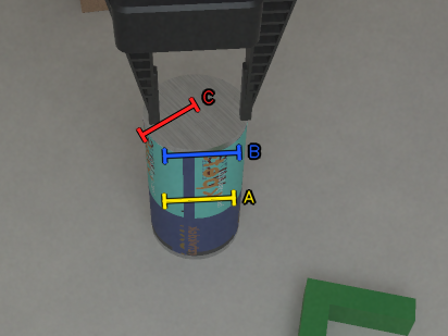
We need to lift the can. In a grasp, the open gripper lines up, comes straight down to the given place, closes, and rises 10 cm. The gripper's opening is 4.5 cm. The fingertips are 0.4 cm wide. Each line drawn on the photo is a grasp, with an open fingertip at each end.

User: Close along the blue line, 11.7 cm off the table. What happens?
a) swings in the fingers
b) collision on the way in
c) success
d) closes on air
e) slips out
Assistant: e
